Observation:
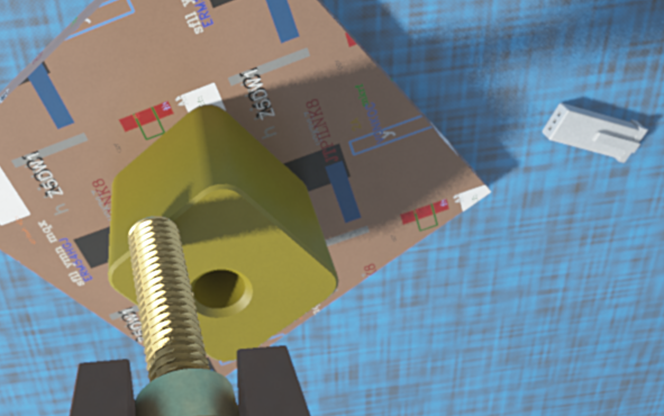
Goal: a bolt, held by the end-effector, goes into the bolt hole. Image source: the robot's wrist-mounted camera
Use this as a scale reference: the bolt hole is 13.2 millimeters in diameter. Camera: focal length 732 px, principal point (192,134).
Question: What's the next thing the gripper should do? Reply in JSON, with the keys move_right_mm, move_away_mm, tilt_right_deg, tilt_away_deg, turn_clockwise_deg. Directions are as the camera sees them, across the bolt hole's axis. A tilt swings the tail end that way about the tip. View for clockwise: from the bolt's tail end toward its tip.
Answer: {"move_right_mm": 14.5, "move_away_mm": 21.5, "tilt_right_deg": -5, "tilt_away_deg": -6, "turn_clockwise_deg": 0}
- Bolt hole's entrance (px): (219,293)
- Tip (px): (153,233)
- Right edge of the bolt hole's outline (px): (246,291)
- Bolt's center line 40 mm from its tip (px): (180,380)
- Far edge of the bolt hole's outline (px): (221,313)
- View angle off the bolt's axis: 44°
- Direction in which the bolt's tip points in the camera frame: [-0.17, -0.58, 0.80]
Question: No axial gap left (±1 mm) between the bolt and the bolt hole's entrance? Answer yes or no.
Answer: Yes
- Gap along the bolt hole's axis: 0.9 mm
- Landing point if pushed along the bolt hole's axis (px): (153,231)
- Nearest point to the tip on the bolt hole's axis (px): (220,296)
